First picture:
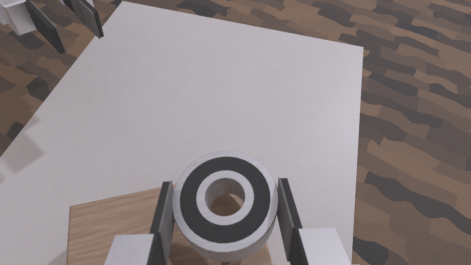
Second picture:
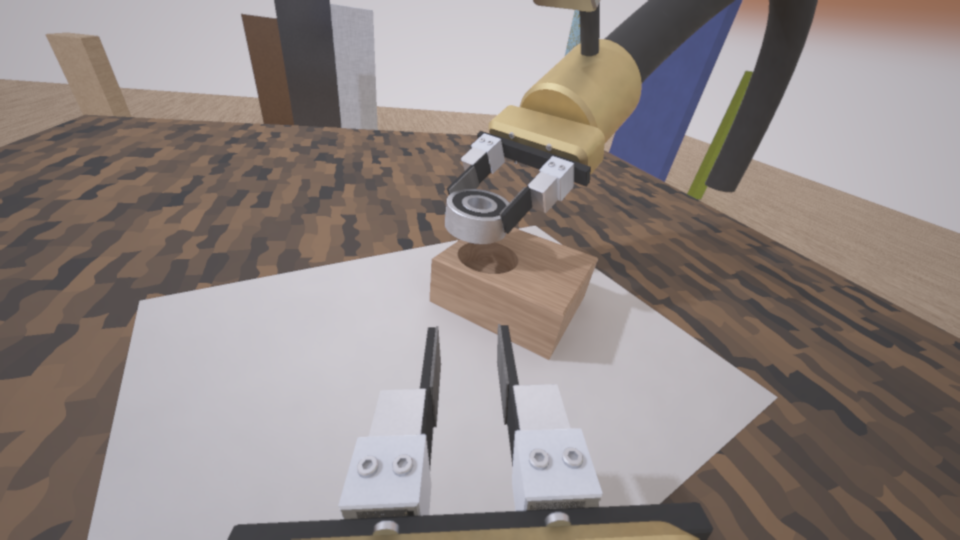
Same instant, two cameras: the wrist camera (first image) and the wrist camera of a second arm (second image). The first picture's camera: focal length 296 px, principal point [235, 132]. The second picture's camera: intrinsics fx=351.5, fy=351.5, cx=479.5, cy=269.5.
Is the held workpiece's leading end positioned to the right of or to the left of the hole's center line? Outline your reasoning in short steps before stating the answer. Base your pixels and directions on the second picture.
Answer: Bottom at [476, 226], hole at [488, 256]
Gap along the axis ≈ 20.6 mm
Pushed straight in, it lands at [472, 249]
Its miss has a component of 15.9 px to the left
Scale that way ≈ 1.31 px/mm
Offset = 15.9 / 1.31 = 12.1 mm
Answer: Left

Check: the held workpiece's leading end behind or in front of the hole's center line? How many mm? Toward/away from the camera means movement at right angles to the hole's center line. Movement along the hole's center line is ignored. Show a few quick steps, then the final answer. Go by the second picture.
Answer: The second picture: bottom at [476, 226], hole at [488, 256]
The first picture: bottom at [227, 210], hole at [202, 227]
Let g be the gap along the axis, d the offset away from the second picture's camera, and s the offset to the right in the second picture
s ≈ -12.2 mm
In the second picture it looks 20.7 mm out along the axis: 0.85 g + 0.52 d + 0.01 s = 20.7
In the first picture it looks 3.6 mm out along the axis: 0.26 g - 0.91 d - 0.33 s = 3.6
Solving: g = 20.6 mm, d = 6.4 mm
Answer: 6.4 mm behind

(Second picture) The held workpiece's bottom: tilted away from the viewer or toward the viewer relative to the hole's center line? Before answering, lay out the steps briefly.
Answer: Bottom at [476, 226]
10 mm back along its center line: [477, 214]
If it were straight, that would be at [477, 213]
The difference has a component of 0.4 px toward the viewer
At about 0.59 px/mm, that's 0.4 / 0.59 = 0.7 mm
Its rear end leans asin(0.7 / 10) = 4° that way, so its bottom points away from the viewer
Answer: Away

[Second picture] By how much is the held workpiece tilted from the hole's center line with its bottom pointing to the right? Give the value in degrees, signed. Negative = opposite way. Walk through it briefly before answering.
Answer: Bottom at [476, 226]
10 mm back along its center line: [477, 214]
If it were straight, that would be at [477, 213]
The difference has a component of 0.4 px to the right
At about 1.38 px/mm, that's 0.4 / 1.38 = 0.3 mm
Its rear end leans asin(0.3 / 10) = 2° that way, so its bottom points to the left
Answer: -2
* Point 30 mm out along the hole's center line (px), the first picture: [198, 210]
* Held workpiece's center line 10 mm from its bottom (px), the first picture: [226, 203]
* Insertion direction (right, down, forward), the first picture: [-0.02, 0.53, 0.85]
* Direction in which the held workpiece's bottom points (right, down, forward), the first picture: [0.04, 0.56, 0.83]
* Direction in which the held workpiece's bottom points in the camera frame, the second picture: [-0.15, 0.78, 0.60]
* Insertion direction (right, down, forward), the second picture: [-0.12, 0.82, 0.55]
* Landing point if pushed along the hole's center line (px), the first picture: [227, 222]

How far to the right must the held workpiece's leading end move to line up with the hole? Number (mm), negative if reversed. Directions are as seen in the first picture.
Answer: -13.4

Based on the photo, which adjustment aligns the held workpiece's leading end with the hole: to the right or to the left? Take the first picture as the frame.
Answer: Left
